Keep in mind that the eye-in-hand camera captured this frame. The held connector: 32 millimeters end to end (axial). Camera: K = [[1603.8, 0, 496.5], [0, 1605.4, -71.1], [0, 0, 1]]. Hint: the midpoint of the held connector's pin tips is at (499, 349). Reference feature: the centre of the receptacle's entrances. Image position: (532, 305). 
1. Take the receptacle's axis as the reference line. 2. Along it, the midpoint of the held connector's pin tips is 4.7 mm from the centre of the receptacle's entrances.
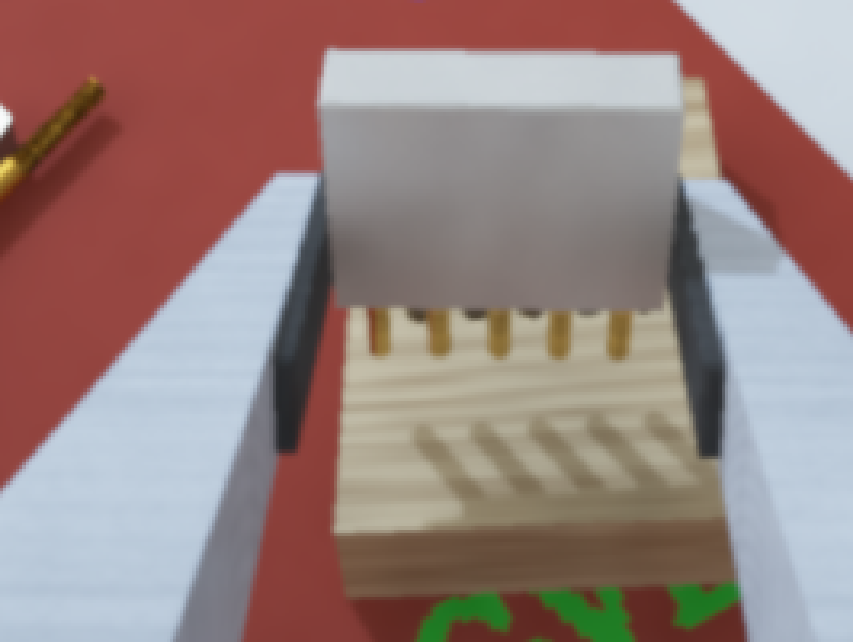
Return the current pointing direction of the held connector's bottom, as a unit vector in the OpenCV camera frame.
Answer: [-0.01, 0.79, 0.61]
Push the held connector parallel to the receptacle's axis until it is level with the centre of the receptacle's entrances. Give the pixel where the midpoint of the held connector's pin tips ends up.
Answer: (501, 383)
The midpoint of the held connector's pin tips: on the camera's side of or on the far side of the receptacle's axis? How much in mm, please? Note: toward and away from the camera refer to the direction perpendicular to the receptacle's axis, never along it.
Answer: camera's side, 8 mm
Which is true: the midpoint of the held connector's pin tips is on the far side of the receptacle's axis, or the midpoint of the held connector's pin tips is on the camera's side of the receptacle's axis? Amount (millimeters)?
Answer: camera's side, 8 mm
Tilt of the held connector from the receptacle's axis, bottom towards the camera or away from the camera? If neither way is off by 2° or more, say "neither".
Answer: neither
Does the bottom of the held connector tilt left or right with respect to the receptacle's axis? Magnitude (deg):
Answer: left, 3.0°
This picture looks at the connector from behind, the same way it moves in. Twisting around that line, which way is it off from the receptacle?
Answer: Clockwise.
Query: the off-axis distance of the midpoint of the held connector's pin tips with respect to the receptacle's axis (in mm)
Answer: 9 mm
